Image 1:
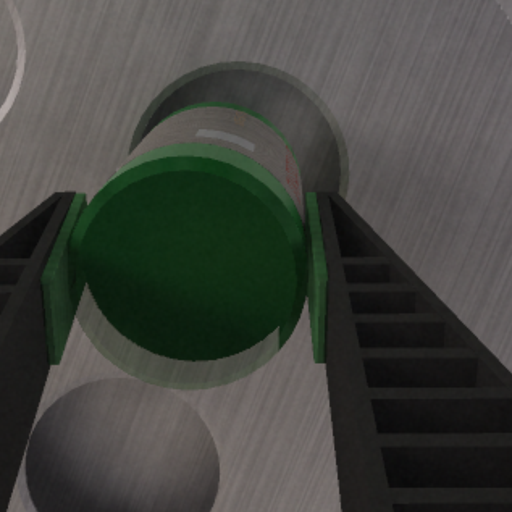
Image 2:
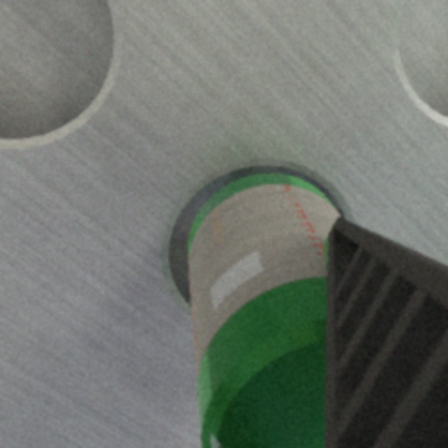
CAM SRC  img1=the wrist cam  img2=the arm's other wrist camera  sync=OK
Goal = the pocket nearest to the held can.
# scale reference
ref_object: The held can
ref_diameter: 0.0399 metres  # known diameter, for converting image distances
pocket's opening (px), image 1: (238, 172)
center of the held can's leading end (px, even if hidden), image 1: (216, 184)
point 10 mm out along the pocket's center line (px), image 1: (236, 181)
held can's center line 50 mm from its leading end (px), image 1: (196, 245)
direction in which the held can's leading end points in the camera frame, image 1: [0.02, -0.13, 0.99]
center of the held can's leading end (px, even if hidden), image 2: (265, 244)
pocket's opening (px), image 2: (261, 253)
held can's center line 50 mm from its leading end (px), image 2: (307, 362)
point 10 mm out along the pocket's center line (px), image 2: (267, 271)
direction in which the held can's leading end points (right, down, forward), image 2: [-0.16, -0.35, 0.92]
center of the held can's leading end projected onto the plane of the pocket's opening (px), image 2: (262, 236)
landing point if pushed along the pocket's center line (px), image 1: (218, 179)

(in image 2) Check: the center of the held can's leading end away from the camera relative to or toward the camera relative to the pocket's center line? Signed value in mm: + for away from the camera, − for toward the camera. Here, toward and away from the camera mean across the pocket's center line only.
-4.9

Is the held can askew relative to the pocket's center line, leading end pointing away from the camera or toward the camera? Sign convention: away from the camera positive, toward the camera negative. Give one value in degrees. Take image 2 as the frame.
0

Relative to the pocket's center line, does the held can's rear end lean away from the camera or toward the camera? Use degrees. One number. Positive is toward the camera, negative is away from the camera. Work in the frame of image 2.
0

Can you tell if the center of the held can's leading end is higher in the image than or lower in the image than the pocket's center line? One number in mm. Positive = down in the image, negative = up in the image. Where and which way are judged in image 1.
1.9

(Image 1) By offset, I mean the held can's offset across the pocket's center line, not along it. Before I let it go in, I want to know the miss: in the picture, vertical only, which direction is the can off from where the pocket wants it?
Down
